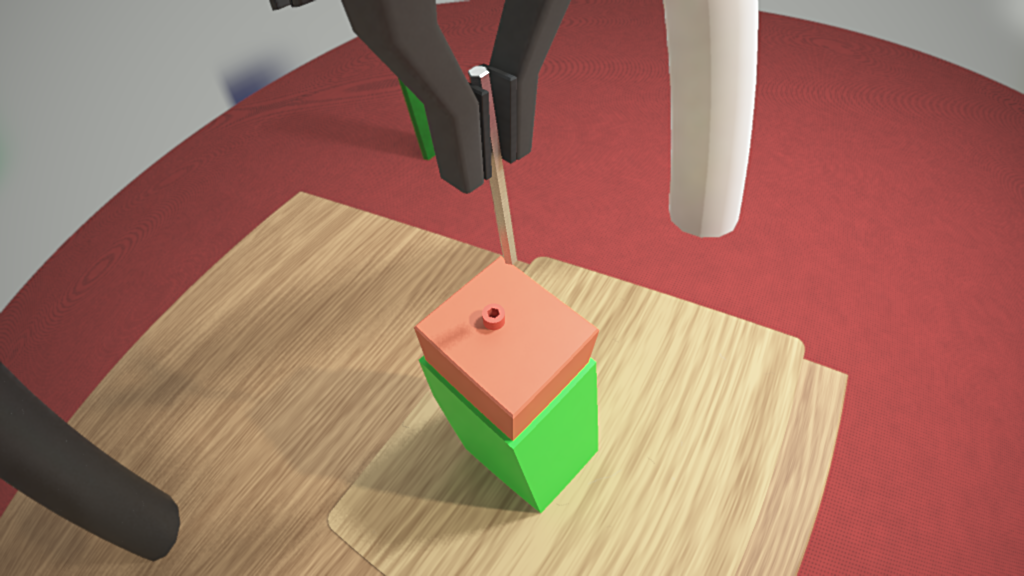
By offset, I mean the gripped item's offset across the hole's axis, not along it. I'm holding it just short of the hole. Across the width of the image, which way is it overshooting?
To the right.

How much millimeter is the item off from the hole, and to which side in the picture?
7.1 mm to the right

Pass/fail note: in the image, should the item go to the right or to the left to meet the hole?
To the left

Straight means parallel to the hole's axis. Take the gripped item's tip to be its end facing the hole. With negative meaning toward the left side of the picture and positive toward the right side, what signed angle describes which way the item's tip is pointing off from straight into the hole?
+5°

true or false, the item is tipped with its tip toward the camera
false

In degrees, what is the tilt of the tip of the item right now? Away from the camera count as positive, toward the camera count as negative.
+5°

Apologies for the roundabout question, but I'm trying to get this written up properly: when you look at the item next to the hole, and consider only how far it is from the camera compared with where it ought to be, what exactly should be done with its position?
Move it closer to the camera
